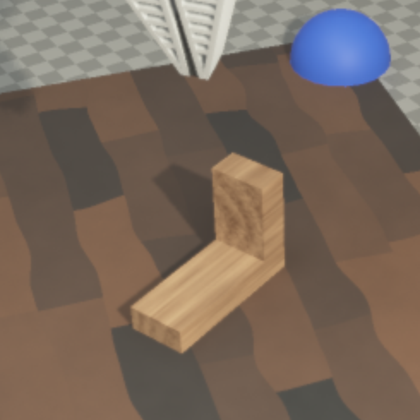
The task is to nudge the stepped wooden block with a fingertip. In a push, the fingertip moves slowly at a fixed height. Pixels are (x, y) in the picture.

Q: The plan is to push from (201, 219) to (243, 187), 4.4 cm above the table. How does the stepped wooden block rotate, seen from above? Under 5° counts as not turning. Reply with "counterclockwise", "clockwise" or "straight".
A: straight

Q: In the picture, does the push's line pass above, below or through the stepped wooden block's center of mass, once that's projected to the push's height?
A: Through it

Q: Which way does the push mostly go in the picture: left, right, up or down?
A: right
